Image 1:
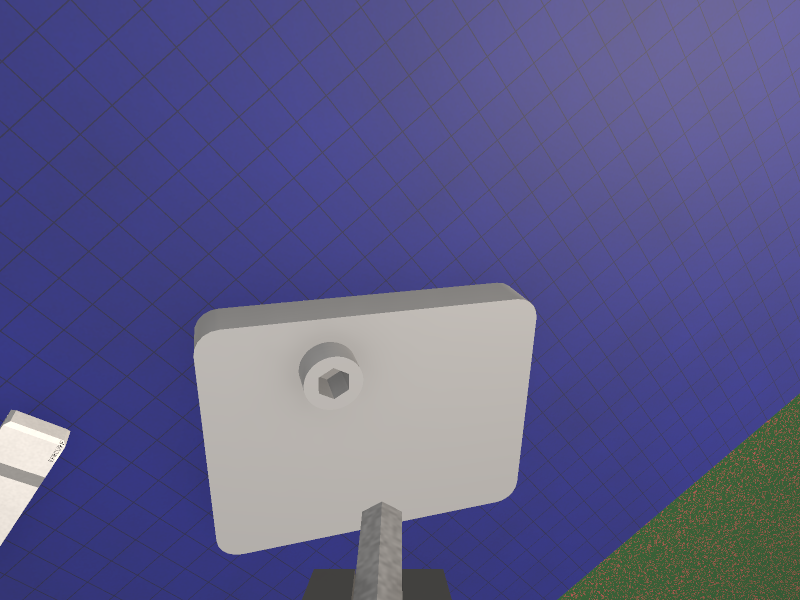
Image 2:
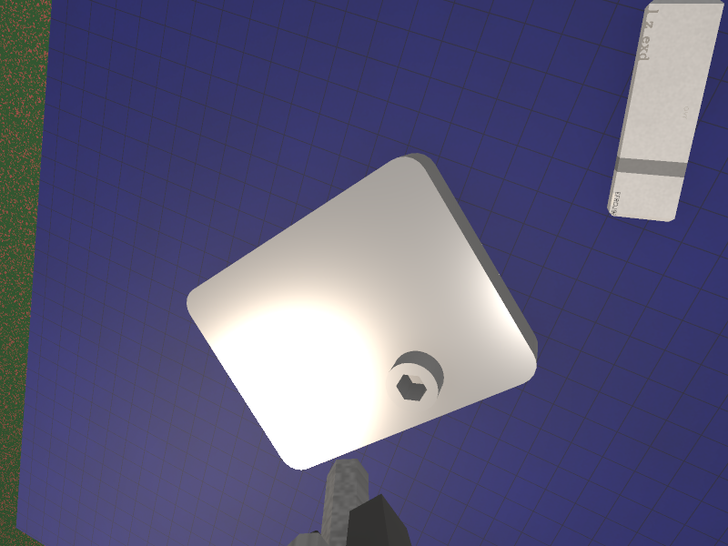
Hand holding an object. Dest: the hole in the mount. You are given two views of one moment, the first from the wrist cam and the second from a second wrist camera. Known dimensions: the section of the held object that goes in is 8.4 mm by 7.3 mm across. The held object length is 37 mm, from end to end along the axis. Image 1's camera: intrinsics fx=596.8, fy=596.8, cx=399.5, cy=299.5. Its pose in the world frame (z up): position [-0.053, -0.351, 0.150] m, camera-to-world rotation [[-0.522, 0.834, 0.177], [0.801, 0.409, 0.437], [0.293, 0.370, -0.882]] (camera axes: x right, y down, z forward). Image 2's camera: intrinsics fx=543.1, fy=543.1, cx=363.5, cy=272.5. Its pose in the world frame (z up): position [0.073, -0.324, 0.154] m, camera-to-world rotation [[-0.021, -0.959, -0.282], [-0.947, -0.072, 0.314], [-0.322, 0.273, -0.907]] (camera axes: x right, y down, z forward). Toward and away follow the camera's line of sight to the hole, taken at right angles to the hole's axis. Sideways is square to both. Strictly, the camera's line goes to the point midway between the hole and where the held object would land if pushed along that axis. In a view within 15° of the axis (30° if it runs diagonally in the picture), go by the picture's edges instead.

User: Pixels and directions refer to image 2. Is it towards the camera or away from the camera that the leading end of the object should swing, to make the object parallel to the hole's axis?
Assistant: Towards
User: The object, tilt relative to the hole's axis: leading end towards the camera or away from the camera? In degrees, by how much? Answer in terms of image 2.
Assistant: 10 deg away
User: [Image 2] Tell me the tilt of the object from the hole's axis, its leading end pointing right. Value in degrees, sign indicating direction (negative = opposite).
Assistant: -16
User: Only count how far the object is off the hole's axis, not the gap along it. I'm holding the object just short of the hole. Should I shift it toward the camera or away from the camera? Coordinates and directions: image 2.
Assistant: I should shift it away from the camera.
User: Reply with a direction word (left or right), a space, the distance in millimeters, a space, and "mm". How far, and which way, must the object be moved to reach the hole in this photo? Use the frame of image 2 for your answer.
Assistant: right 3.4 mm
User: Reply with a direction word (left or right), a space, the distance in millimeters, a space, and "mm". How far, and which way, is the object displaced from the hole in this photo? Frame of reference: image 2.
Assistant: left 3.4 mm
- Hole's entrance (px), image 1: (333, 383)
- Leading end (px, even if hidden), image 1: (382, 519)
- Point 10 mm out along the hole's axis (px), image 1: (342, 404)
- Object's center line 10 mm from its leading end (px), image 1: (380, 555)
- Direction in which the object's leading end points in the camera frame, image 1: [0.00, -0.25, 0.97]
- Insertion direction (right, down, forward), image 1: [-0.29, -0.37, 0.88]
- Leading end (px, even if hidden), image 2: (347, 473)
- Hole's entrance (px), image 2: (411, 387)
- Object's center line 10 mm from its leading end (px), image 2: (346, 505)
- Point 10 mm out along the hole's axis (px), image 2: (402, 405)
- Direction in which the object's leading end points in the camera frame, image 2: [0.00, -0.25, 0.97]
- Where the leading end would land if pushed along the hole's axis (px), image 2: (403, 376)
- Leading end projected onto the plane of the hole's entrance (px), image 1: (335, 397)
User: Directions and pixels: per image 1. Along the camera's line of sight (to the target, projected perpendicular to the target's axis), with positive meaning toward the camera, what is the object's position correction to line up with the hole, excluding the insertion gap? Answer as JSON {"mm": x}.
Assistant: {"mm": 3.8}
